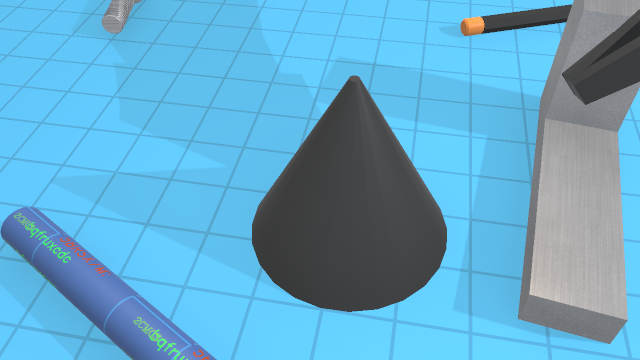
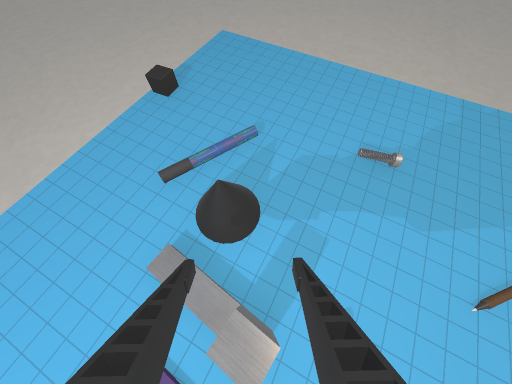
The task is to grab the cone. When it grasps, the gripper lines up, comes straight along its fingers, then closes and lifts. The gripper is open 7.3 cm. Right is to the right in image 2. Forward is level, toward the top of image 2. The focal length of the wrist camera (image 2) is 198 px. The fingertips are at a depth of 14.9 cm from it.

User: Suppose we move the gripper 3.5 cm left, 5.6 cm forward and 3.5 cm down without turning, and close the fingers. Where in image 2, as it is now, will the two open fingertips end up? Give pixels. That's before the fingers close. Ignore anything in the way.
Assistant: (178, 212) and (249, 211)

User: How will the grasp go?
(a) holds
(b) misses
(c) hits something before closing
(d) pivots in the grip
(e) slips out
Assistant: e
